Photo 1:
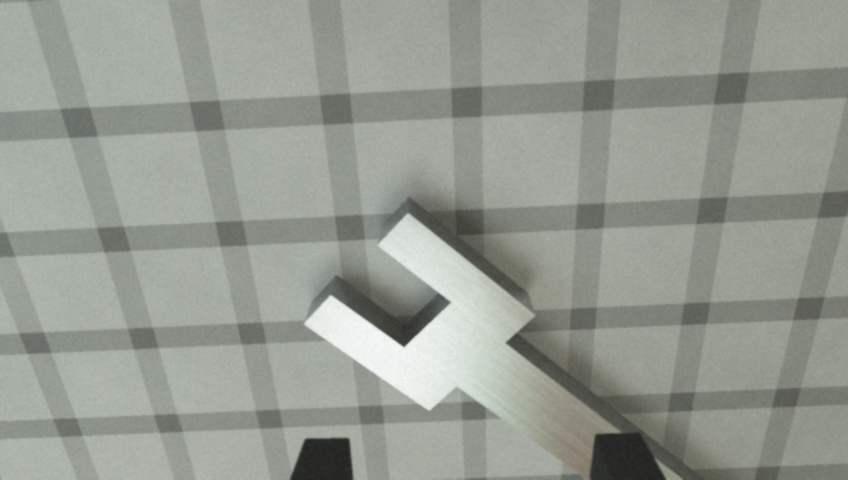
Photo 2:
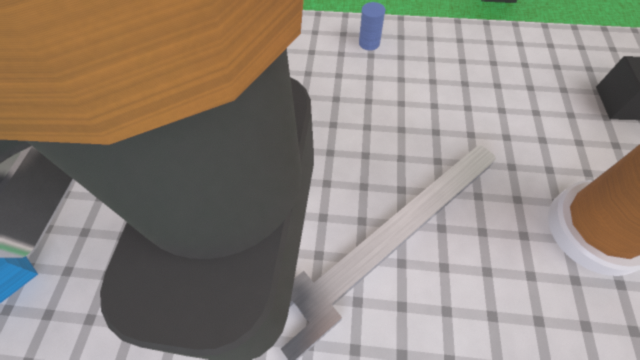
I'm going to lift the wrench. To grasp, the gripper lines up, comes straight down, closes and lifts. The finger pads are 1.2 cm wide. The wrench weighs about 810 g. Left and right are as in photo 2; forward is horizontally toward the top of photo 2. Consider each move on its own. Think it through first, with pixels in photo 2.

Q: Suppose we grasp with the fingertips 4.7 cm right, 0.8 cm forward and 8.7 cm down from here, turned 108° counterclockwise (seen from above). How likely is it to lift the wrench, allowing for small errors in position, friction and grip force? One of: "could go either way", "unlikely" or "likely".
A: Open fingertips: [310, 295] and [363, 286]
Their height above the table: 0.3 cm
Way in: a finger hits the wrench at [307, 286].
Answer: unlikely

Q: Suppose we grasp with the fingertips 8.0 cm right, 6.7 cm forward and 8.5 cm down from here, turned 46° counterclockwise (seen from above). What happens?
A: Open fingertips: [353, 210] and [386, 246]
Their height above the table: 0.4 cm
Way in: a finger hits the wrench at [389, 253].
Answer: A finger hits the wrench on the way in.

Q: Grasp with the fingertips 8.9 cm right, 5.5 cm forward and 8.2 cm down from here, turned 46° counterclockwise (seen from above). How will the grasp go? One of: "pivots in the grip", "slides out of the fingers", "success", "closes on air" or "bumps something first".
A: Open fingertips: [362, 220] and [397, 258]
Their height above the table: 0.7 cm
Way in: clear.
The fingers overlap it by 0.7 cm from their tips.
Width at the pads: 2.3 cm
Once gripped, the pads press on it head-on.
Weight: about 810 g
Center of mass: [382, 243], 0.0 cm horizontally from the middle of where it's gripped
The pads can hold that.
Answer: success
